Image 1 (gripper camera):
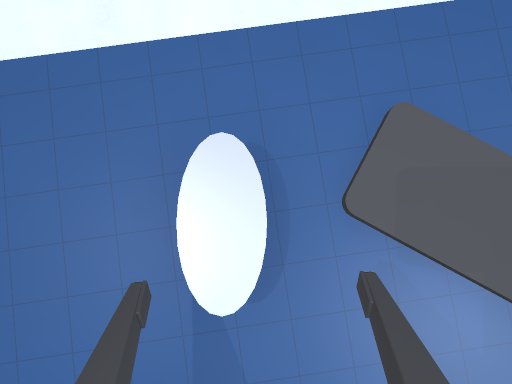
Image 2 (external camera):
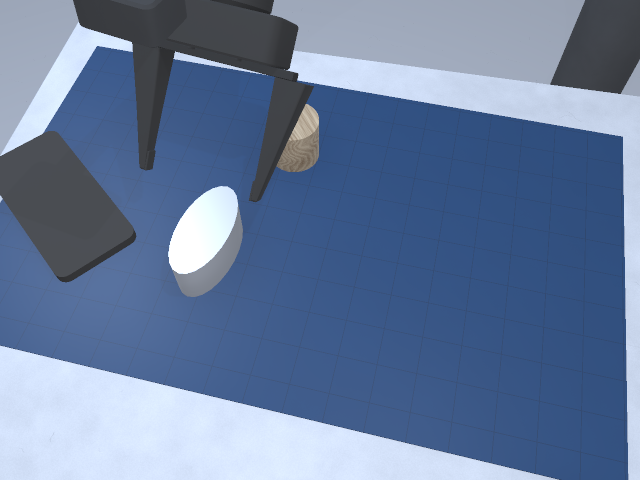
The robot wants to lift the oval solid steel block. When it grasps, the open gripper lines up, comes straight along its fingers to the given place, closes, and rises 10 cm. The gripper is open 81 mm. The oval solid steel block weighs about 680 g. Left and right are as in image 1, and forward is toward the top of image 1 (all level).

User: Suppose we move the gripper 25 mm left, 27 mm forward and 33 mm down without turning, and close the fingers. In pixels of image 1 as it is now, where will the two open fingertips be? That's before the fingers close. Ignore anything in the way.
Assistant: [117, 222] and [286, 215]

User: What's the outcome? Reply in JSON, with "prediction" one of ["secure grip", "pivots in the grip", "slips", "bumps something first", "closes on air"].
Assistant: {"prediction": "secure grip"}
